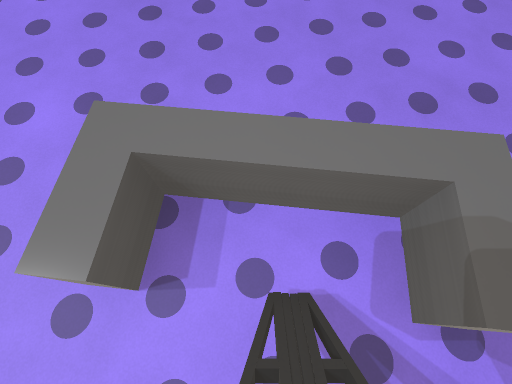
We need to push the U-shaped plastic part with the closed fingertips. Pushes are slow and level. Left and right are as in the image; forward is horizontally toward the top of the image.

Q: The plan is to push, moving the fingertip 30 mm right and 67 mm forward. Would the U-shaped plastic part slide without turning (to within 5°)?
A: No

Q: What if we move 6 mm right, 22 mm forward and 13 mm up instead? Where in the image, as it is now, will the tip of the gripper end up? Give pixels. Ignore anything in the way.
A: (309, 218)
